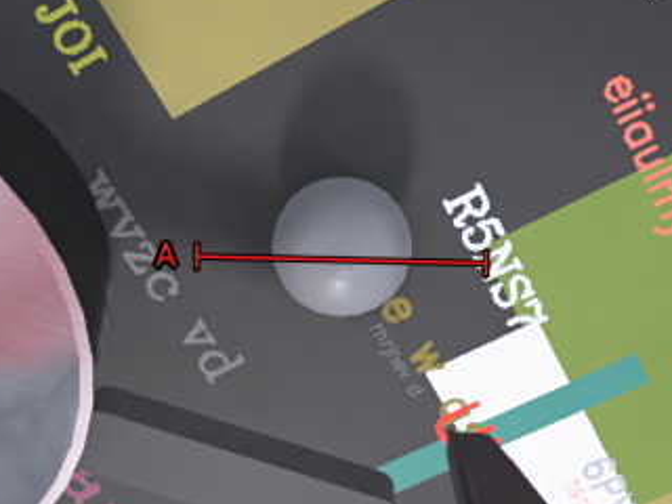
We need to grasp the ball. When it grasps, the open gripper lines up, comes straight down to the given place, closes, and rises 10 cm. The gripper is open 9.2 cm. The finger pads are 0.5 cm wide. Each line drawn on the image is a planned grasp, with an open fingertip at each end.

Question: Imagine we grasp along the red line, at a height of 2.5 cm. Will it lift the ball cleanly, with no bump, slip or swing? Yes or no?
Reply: Yes
